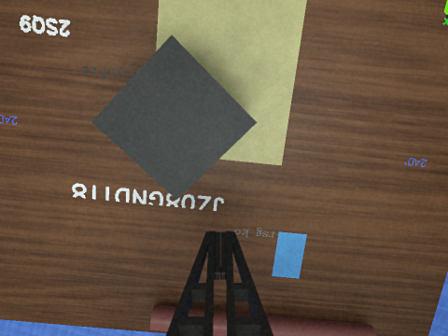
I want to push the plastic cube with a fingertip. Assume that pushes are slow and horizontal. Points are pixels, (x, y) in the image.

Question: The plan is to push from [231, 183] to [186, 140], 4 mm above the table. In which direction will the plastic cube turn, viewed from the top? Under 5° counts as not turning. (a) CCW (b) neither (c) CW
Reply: c
